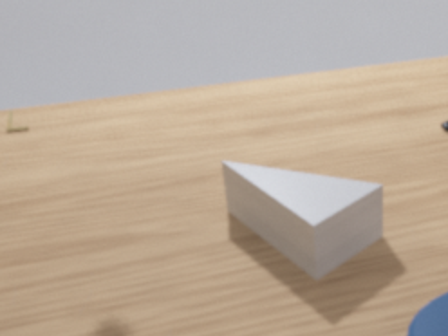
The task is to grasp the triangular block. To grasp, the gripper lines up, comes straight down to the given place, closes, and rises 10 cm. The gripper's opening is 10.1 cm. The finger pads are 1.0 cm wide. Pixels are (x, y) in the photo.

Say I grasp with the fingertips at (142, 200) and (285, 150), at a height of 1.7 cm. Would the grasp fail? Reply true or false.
true
